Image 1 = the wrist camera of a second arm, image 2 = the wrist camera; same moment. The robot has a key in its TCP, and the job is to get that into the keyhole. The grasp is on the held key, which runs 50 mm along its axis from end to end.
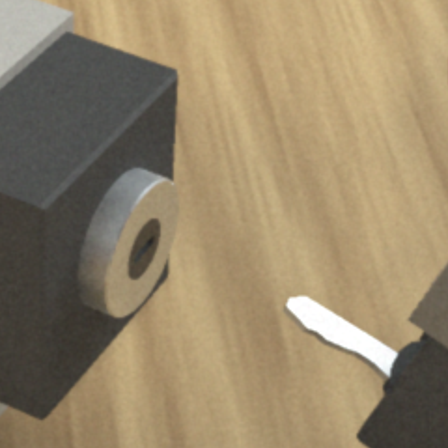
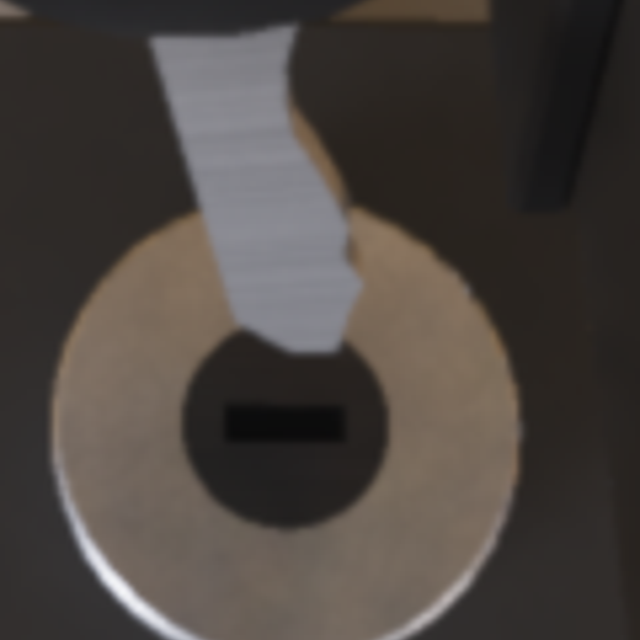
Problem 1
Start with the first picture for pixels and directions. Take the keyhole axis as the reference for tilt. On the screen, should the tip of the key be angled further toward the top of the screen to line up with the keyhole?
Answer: No
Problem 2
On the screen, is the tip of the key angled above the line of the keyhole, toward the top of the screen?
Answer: Yes
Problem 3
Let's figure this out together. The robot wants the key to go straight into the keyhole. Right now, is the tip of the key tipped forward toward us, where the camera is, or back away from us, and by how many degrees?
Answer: Forward toward us, 27 degrees.
